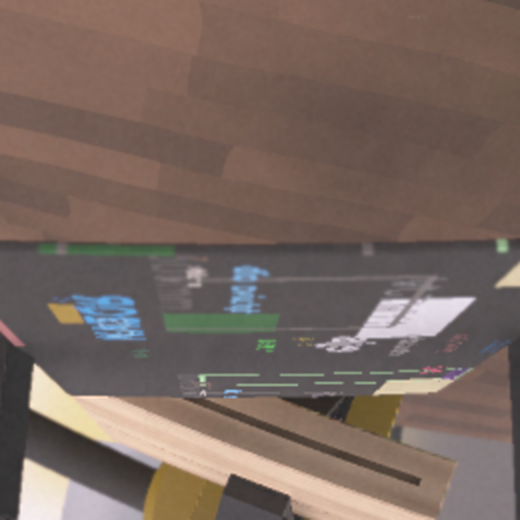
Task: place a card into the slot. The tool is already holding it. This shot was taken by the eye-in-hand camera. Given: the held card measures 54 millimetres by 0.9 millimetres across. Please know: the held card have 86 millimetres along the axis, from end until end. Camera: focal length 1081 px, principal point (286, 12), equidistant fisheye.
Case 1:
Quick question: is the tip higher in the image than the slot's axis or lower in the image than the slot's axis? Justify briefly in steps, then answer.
Tip at (253, 394), slot at (248, 420)
Gap along the axis ≈ 5.1 mm
Pushed straight in, it lands at (254, 402)
Its miss has a component of 18.0 px up in the image
Scale that way ≈ 6.37 px/mm
Offset = 18.0 / 6.37 = 2.8 mm
Final answer: higher
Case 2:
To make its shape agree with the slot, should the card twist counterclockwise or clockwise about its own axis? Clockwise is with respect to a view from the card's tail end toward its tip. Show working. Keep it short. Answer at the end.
Across its tip, its midline runs from (78, 392) to (425, 390)
Matched to the slot, that would run from (93, 326) to (415, 457)
So it's rolled about 23° counterclockwise
Final answer: clockwise
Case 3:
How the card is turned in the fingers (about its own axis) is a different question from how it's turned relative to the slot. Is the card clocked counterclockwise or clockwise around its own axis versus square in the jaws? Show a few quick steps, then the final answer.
Across its tip, its midline runs from (78, 392) to (425, 390)
Square in the fingers, that would run from (78, 385) to (426, 397)
So it's rolled about 2° counterclockwise
Final answer: counterclockwise
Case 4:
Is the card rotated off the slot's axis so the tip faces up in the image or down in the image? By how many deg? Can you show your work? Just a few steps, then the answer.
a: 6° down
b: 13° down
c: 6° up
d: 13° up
Tip at (253, 394)
50 mm back along its center line: (269, 336)
If it were straight, that would be at (227, 285)
The difference has a component of 50.0 px down in the image
At about 9.17 px/mm, that's 50.0 / 9.17 = 5.5 mm
Its tail end leans asin(5.5 / 50) = 6° that way, so its tip points up in the image
Final answer: c
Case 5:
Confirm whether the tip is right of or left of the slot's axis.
right
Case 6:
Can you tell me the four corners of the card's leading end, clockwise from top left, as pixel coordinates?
(78, 389), (425, 387), (426, 392), (78, 395)
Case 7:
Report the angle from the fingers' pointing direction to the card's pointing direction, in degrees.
84
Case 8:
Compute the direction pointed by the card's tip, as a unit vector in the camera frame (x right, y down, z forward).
[-0.06, 0.46, 0.89]
